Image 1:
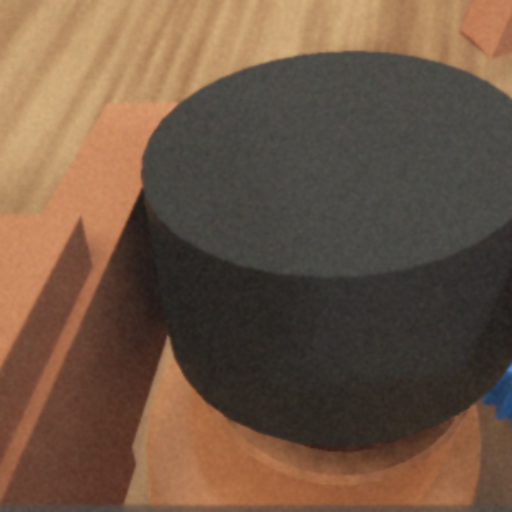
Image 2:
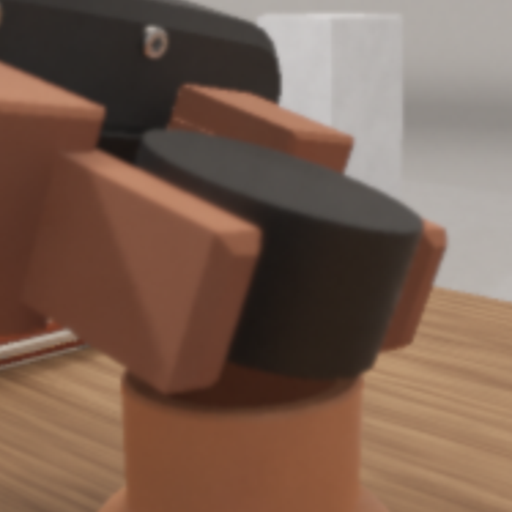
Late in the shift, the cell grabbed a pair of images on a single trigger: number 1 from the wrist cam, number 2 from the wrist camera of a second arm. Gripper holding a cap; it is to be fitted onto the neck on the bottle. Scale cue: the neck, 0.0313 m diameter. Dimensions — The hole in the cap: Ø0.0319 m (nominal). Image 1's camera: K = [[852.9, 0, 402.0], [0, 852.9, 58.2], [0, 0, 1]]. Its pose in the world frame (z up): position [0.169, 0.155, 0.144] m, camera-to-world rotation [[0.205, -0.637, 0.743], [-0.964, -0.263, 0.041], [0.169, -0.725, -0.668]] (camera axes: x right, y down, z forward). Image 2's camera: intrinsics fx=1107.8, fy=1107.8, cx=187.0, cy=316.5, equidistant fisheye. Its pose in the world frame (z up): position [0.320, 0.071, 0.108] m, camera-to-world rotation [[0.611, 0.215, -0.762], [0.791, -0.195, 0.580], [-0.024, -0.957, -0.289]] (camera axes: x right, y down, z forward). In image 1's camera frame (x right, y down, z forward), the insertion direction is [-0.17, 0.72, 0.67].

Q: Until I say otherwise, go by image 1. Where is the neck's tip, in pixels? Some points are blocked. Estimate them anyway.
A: (341, 331)
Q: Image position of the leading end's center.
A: (349, 294)
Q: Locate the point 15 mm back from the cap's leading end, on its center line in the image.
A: (345, 174)
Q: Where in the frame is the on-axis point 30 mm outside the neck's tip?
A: (384, 149)
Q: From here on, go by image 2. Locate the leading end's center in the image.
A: (240, 316)
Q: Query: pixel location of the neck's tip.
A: (242, 371)
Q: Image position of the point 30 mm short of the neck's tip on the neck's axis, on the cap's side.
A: (239, 138)
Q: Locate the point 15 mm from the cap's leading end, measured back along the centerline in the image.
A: (276, 205)
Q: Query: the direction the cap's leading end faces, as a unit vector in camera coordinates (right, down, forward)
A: [-0.28, 0.91, 0.32]
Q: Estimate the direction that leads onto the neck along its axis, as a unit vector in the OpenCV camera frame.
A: [0.02, 0.96, 0.29]
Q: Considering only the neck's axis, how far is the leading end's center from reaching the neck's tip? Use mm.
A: 7 mm
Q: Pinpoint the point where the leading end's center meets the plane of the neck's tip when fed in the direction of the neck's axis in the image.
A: (241, 371)
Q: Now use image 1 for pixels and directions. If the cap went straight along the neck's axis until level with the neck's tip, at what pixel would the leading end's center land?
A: (341, 331)
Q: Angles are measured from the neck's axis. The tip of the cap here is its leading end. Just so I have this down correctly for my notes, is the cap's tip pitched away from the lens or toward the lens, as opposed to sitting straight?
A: Toward
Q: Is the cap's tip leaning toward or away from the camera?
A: It's leaning toward the camera.
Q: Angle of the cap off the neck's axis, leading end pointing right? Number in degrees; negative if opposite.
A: 12
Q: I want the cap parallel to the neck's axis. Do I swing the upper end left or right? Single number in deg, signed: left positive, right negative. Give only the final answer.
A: -12
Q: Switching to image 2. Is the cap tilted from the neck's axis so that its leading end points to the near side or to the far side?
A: far side
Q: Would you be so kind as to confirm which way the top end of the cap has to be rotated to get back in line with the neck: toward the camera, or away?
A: Away
